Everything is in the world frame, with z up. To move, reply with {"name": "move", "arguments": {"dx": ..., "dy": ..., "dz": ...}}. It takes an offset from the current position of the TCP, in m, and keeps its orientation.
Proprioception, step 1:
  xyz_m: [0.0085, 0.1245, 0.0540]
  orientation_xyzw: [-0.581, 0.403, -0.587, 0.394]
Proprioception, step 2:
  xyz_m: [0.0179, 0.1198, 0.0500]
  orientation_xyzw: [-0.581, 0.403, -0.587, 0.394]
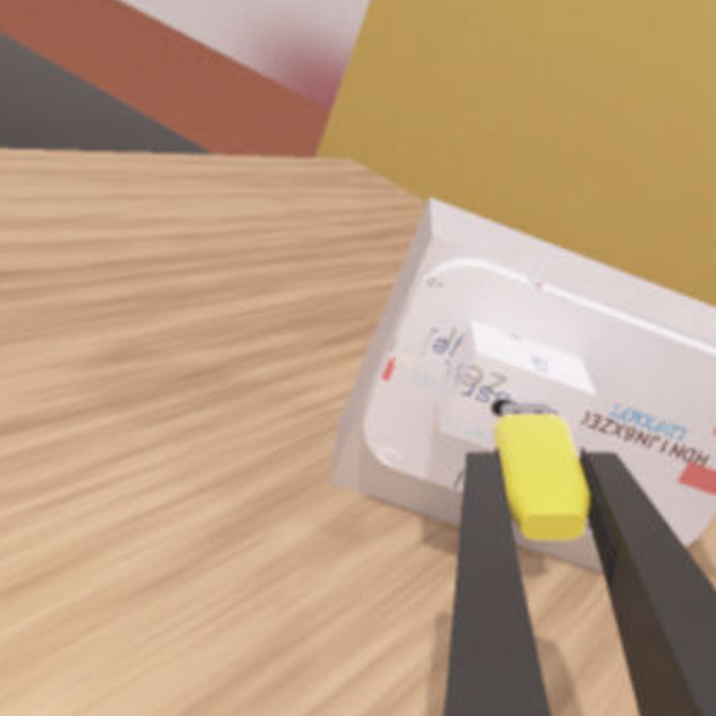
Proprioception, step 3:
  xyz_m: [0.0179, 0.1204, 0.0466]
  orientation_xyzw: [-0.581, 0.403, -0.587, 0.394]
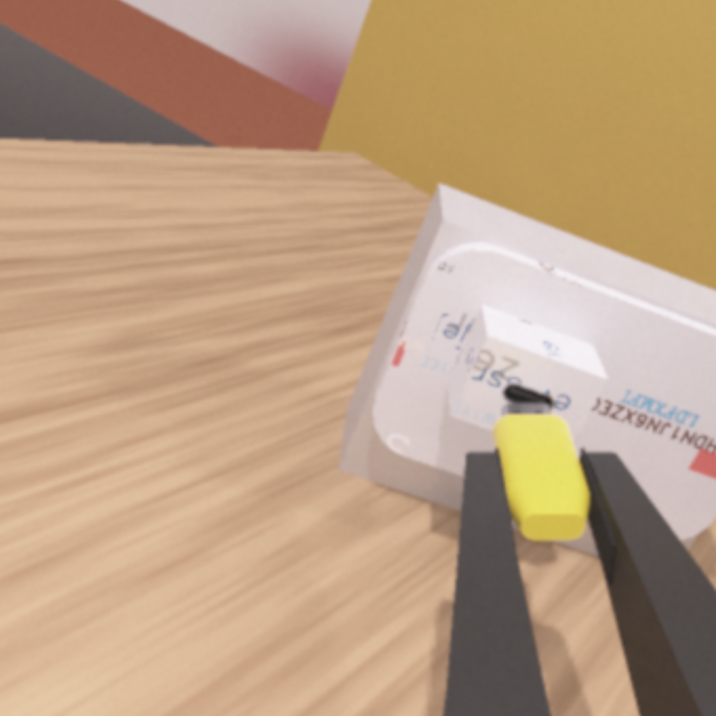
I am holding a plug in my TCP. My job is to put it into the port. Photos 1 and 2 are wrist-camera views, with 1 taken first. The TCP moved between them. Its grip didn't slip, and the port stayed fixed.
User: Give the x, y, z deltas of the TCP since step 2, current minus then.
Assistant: [0.0000, 0.0006, -0.0034]
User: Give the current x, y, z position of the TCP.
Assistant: [0.0179, 0.1204, 0.0466]
